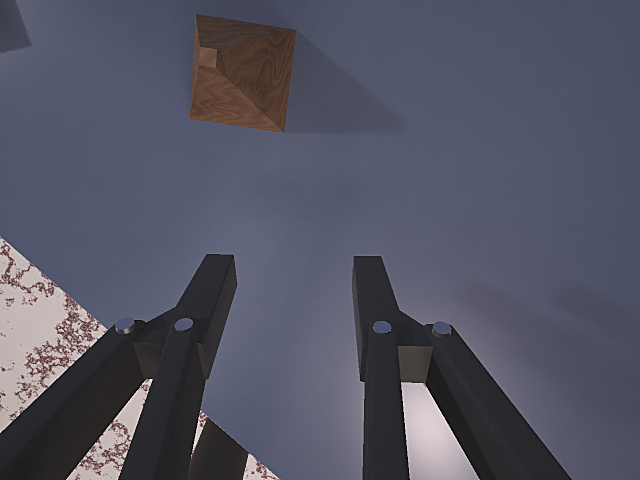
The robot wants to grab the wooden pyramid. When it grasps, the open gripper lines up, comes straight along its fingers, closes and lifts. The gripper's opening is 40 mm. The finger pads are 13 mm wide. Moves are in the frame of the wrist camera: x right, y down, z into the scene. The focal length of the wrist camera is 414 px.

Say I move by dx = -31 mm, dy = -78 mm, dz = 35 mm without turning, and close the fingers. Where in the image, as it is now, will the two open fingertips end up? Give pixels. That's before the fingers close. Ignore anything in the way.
(180, 82) and (274, 82)

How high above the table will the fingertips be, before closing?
34 mm

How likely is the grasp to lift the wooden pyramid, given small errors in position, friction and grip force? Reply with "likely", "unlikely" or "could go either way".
likely

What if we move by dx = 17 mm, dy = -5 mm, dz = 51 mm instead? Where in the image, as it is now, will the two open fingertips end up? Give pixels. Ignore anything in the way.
(294, 251) and (380, 252)

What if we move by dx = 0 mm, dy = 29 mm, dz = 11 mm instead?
(242, 347) and (350, 348)
